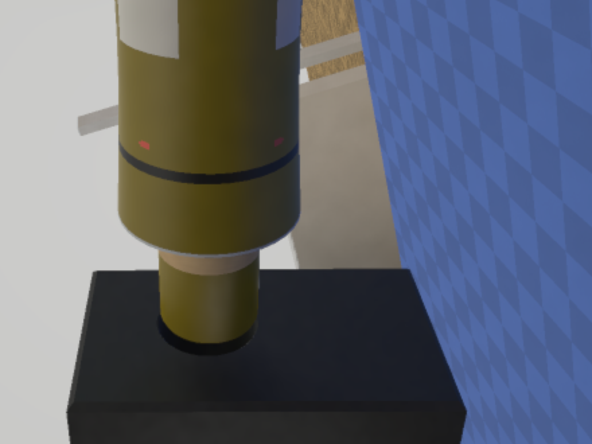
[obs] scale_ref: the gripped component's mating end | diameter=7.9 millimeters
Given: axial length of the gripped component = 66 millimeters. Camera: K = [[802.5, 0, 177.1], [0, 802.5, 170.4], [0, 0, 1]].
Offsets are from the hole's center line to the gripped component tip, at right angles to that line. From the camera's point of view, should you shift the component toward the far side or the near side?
The far side
